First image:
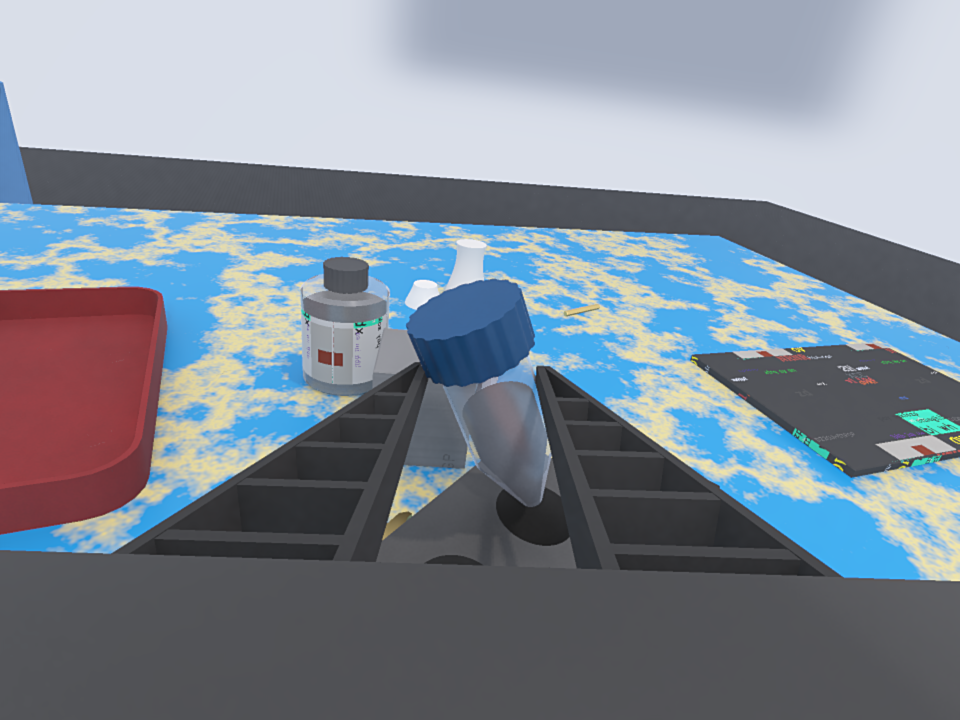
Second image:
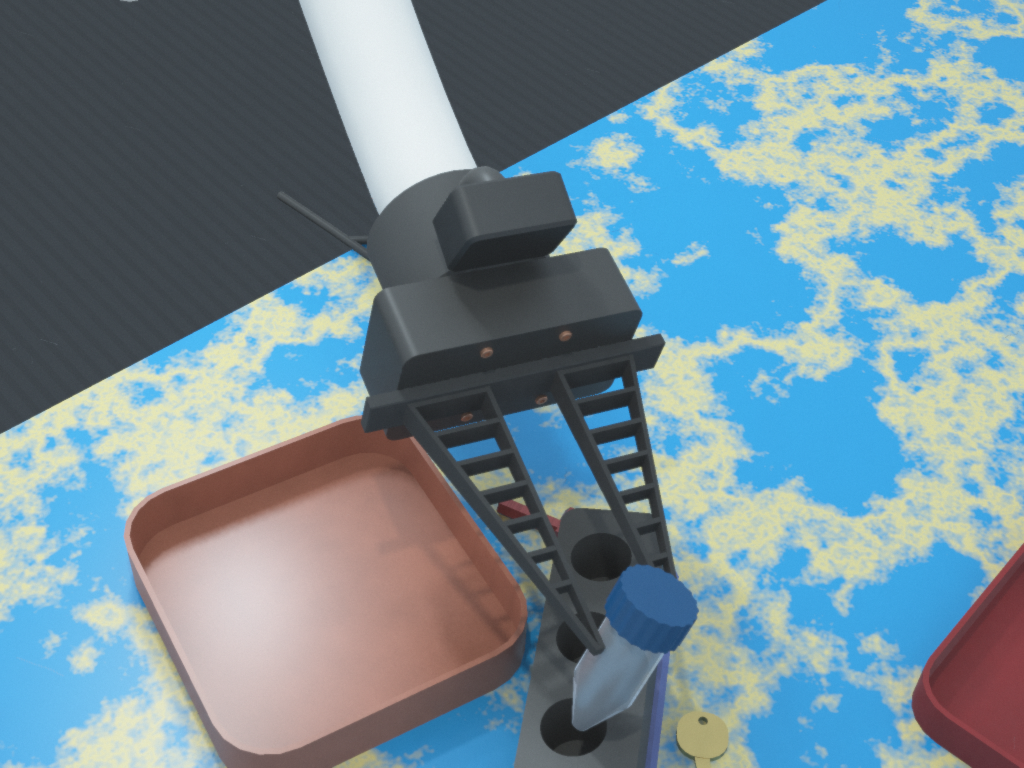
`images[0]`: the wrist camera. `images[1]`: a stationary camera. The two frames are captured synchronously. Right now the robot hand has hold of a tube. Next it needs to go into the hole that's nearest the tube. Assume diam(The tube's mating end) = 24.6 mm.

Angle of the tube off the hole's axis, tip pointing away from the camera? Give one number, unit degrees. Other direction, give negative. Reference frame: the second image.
-12
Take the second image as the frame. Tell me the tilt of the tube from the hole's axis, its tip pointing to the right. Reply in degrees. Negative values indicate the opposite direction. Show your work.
Tip at (579, 724)
50 mm back along its center line: (636, 632)
If it were straight, that would be at (572, 648)
The difference has a component of 65.8 px to the right
At about 2.8 px/mm, that's 65.8 / 2.8 = 23.5 mm
Its tail end leans asin(23.5 / 50) = 28° that way, so its tip points to the left
Final answer: -28
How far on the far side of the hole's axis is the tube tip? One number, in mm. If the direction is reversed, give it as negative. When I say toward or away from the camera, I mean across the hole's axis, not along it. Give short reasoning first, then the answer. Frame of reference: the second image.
The second image: tip at (579, 724), hole at (573, 726)
The first image: tip at (532, 499), hole at (535, 512)
Let g be the gap along the axis, d the offset away from the second image's camera, and s the offset to the right in the second image
s ≈ 2.4 mm
In the second image it looks 0.6 mm out along the axis: 0.53 g + 0.85 d = 0.6
In the first image it looks 3.2 mm out along the axis: 0.73 g - 0.69 d + 0.03 s = 3.2
Solving: g = 3.1 mm, d = -1.2 mm
Final answer: -1.2
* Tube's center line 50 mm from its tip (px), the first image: (485, 369)
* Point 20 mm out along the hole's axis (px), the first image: (553, 465)
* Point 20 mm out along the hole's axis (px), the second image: (570, 697)
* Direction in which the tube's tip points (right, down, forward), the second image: [-0.39, 0.78, 0.50]
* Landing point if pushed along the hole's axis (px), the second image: (580, 729)
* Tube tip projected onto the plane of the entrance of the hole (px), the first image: (529, 506)
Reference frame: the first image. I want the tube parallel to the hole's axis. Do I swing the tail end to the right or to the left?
Right
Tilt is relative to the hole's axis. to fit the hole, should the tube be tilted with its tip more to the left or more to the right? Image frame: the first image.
left
